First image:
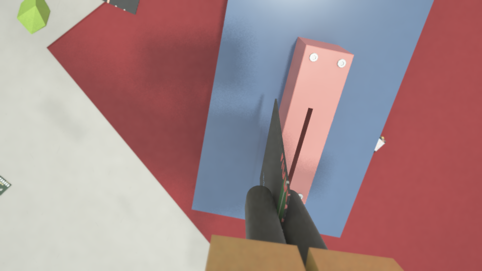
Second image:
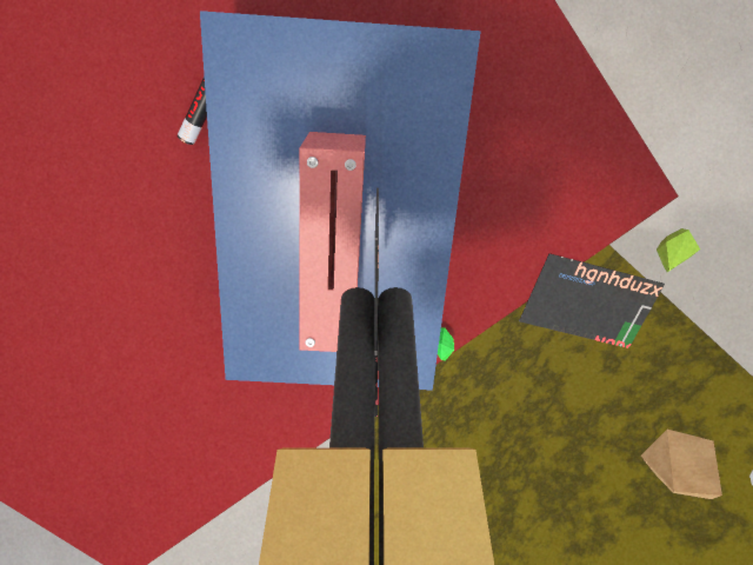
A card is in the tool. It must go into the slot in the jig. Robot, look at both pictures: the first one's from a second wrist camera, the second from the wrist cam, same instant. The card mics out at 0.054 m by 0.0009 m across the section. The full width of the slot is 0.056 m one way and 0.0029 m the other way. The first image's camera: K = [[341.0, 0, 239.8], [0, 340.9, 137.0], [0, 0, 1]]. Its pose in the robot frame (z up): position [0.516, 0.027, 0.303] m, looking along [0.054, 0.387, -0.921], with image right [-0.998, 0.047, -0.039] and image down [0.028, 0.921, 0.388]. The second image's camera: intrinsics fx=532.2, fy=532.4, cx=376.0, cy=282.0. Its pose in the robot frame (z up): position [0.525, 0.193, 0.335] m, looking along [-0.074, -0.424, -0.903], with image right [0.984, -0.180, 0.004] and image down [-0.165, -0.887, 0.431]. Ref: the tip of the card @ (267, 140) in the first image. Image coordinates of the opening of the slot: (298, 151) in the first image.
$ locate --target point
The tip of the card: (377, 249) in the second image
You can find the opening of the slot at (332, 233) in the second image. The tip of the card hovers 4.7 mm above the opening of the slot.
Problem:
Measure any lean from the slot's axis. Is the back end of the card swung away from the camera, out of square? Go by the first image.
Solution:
Yes
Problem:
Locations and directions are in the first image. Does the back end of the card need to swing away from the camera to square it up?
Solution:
No
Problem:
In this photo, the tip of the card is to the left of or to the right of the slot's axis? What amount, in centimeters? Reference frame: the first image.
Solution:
left, 1.67 cm
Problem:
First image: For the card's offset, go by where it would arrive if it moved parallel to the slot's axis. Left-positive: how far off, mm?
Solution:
16.7 mm
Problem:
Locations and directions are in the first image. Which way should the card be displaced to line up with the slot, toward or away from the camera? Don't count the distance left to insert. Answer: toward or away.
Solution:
away
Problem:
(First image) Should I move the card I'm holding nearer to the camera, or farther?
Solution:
I should move it farther.
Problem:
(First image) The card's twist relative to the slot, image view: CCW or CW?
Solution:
CCW
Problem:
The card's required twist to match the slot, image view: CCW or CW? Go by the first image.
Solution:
CW
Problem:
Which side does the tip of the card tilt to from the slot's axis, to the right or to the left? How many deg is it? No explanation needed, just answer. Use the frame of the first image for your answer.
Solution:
right, 1°
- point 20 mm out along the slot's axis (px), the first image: (302, 166)
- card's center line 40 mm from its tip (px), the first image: (270, 180)
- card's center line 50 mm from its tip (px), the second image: (376, 291)
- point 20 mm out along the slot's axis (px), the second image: (328, 250)
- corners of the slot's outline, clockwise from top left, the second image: (330, 169), (337, 170), (333, 290), (327, 289)
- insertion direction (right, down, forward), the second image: [0.00, -0.43, 0.90]
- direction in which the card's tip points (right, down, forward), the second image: [0.01, -0.35, 0.94]
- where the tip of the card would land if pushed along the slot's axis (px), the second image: (377, 245)
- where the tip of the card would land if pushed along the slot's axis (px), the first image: (267, 137)
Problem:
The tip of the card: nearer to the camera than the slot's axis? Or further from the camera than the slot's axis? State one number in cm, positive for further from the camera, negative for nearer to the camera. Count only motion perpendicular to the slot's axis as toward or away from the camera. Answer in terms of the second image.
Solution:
0.38
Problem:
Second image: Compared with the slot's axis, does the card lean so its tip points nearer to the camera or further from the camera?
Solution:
further
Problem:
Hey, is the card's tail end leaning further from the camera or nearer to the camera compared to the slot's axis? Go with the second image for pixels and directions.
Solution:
nearer
